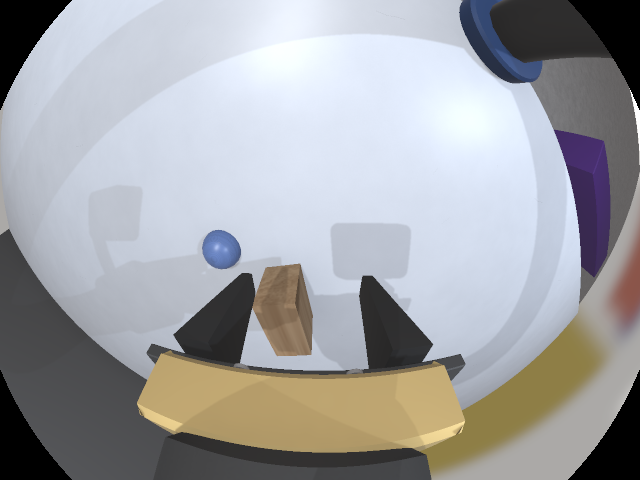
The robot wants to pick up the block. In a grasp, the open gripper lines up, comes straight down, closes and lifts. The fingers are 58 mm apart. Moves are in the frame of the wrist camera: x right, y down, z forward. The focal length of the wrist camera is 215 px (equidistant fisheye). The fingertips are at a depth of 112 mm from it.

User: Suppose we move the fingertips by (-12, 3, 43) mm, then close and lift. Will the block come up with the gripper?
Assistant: Yes.

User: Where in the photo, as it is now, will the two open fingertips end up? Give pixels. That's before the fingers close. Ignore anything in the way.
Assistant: (256, 275) and (333, 277)

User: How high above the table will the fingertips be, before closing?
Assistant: 20 mm

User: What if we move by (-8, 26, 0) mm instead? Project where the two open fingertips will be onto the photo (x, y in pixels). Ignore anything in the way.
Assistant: (243, 325) and (344, 329)

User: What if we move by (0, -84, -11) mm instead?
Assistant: (252, 127) and (361, 127)

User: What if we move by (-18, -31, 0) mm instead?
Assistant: (222, 226) and (326, 227)

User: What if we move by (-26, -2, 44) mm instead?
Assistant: (238, 268) and (313, 271)

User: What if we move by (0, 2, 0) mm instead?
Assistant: (253, 286) and (360, 288)

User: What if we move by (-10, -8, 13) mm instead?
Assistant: (243, 265) and (339, 267)

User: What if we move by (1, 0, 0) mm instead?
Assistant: (254, 283) and (361, 285)
